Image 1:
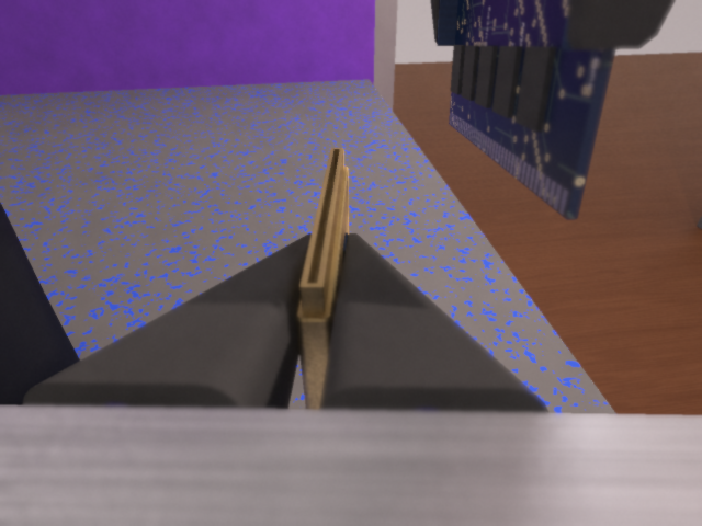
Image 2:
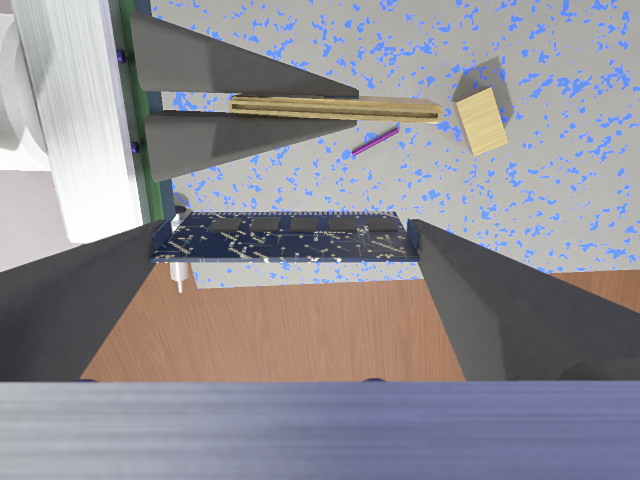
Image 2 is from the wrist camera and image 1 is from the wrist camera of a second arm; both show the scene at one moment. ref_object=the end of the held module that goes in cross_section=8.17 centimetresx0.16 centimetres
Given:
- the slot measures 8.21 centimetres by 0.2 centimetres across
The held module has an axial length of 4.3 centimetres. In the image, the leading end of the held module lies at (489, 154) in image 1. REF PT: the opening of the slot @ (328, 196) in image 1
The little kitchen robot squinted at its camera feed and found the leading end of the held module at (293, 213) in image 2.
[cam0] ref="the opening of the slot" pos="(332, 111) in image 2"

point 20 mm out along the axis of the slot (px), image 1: (324, 122)
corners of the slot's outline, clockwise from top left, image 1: (333, 150), (339, 150), (317, 278), (308, 278)
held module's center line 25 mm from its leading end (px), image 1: (504, 29)
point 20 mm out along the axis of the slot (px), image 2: (328, 116)
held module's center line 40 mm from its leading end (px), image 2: (285, 256)
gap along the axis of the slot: 16.0 mm
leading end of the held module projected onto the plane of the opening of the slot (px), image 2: (299, 201)
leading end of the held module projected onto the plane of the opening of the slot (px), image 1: (479, 217)
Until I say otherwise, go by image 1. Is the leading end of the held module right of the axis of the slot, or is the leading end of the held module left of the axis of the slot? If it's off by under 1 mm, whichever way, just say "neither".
right
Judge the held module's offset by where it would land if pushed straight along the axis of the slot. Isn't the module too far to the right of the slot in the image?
Yes
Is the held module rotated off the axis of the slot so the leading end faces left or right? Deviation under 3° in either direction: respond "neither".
neither
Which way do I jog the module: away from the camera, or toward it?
away
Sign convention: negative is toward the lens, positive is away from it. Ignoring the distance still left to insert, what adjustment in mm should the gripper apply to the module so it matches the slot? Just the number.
9.7
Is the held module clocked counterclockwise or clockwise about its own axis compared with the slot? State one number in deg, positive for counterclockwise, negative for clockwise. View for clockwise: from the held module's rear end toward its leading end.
2.1
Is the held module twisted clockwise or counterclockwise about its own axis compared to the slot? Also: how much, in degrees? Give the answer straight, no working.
counterclockwise, 2.1°
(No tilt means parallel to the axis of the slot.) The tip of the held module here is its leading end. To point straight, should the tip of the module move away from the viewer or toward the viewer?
away
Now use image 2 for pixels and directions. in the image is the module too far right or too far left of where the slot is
too far left
